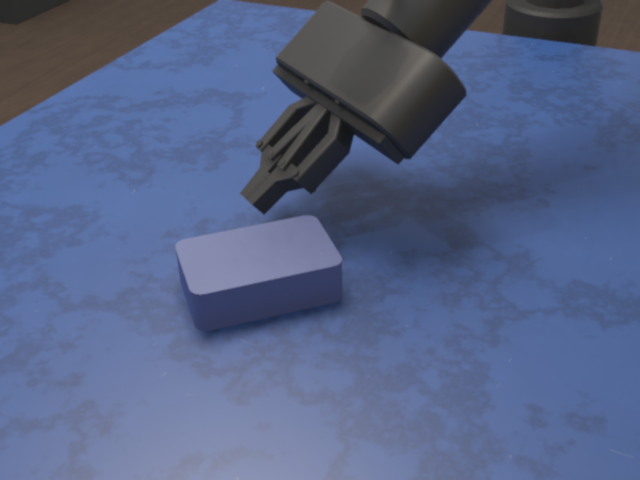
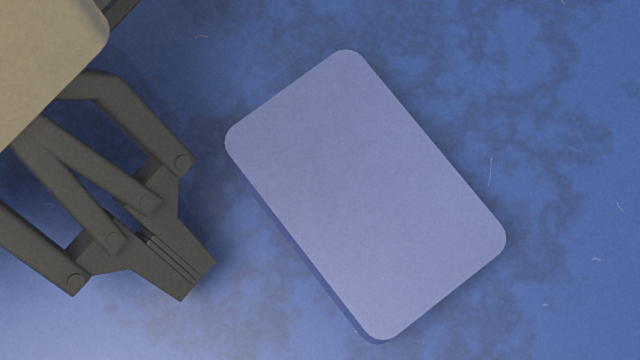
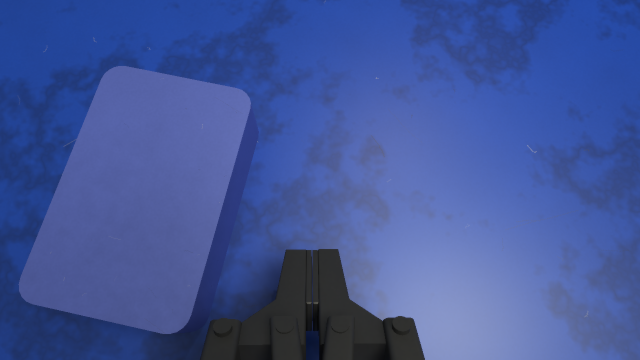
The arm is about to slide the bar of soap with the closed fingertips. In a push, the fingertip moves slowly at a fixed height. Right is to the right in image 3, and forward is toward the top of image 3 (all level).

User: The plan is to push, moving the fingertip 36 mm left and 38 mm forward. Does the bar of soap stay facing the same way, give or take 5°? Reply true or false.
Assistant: false

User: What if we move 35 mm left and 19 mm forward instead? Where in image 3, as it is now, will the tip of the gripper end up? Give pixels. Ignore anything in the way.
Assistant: (204, 202)
